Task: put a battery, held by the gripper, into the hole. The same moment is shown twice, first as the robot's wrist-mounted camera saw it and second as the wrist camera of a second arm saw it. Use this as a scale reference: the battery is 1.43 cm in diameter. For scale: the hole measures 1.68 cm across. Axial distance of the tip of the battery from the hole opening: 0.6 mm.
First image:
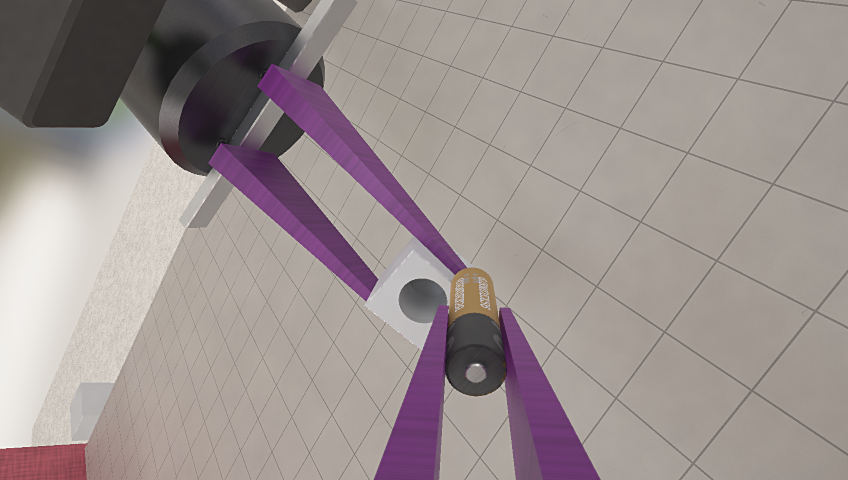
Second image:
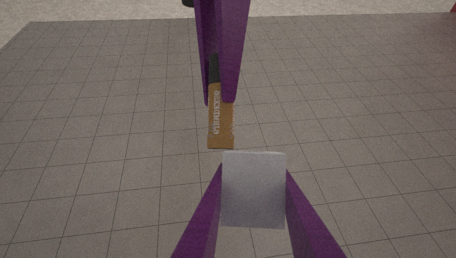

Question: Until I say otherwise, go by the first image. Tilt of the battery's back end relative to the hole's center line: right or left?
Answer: right
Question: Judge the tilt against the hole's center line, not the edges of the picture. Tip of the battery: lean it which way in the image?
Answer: Right
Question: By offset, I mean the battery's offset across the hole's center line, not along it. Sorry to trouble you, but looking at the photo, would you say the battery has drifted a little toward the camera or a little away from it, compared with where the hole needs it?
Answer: toward
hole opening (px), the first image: (422, 301)
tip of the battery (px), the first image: (472, 287)
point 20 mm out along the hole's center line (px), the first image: (415, 328)
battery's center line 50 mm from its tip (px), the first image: (475, 371)
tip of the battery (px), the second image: (220, 149)
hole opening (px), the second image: (249, 151)
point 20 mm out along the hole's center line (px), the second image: (250, 111)
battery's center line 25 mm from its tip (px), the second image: (221, 102)
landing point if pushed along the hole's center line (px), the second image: (220, 150)
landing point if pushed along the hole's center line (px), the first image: (472, 286)
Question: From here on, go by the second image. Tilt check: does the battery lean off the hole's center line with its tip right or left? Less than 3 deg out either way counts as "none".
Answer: none
